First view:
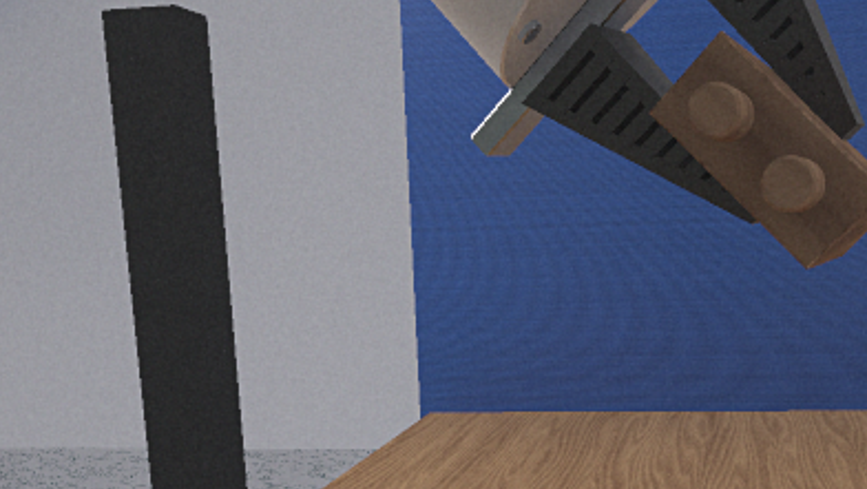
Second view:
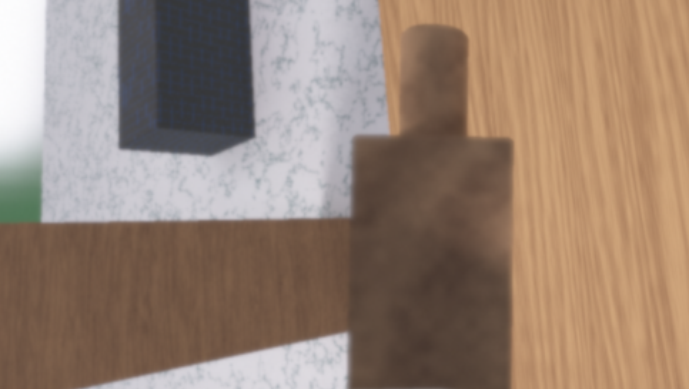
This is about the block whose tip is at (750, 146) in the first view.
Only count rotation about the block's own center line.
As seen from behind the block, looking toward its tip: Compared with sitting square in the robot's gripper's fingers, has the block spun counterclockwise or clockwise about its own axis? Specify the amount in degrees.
3° clockwise
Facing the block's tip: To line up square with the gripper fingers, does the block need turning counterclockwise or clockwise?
Clockwise
